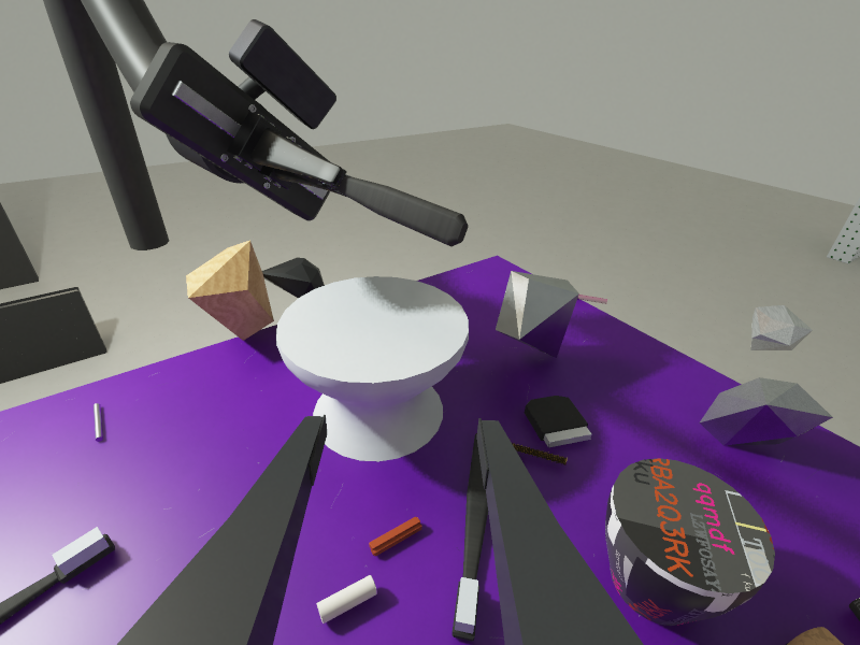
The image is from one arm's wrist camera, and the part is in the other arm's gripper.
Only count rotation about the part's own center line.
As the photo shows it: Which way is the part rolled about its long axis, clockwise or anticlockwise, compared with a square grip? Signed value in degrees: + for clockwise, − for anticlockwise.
-17

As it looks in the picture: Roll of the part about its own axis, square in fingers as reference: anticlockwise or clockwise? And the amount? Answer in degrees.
anticlockwise, 17°

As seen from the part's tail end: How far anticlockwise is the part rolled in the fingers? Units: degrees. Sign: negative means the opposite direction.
-17
